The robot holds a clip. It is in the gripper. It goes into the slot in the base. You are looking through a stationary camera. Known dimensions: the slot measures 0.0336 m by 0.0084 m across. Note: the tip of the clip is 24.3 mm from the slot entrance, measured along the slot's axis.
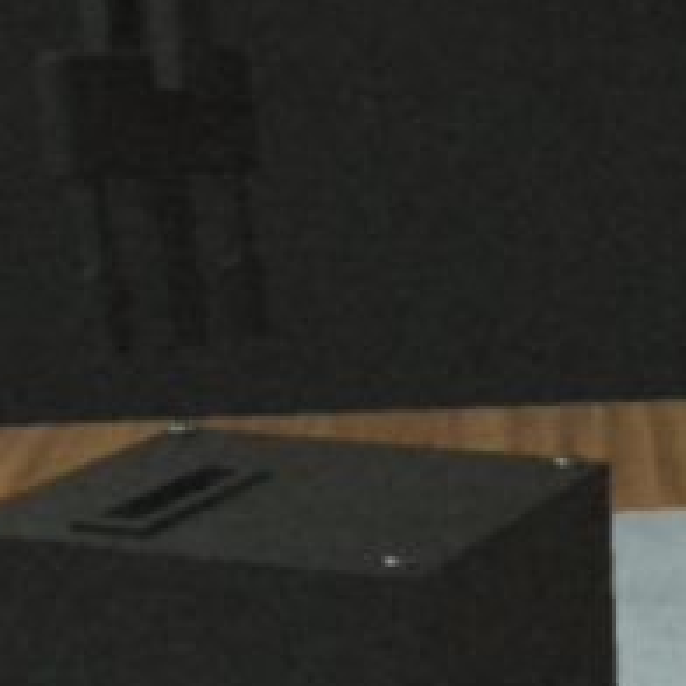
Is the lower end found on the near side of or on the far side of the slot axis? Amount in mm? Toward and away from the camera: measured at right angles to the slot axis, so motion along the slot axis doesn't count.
Can't tell exactly from this view: probably between 0 mm and 10 mm to the far side. I'd look again from closer, or from another side.
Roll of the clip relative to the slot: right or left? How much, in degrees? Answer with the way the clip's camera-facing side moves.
left, 30°
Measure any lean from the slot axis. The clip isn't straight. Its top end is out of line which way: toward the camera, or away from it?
away
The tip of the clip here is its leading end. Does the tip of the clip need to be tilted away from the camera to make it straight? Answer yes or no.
yes
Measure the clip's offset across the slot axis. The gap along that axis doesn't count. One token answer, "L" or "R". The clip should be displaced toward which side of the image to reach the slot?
L
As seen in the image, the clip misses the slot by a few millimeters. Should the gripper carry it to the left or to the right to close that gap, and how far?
To the left, 5 mm
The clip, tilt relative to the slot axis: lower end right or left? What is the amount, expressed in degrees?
right, 2°
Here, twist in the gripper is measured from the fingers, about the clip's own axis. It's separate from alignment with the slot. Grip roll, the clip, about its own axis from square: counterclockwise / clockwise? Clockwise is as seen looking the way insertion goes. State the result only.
clockwise
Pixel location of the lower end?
(185,347)
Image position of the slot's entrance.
(173,492)
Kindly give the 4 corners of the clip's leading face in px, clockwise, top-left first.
(97,357), (250,339), (270,337), (116,355)
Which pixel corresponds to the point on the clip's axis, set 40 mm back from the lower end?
(149,111)
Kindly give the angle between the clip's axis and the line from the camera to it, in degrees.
90°
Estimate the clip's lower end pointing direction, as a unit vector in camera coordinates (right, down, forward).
[0.11, 0.97, 0.21]
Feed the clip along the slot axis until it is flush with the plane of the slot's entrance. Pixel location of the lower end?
(199,482)
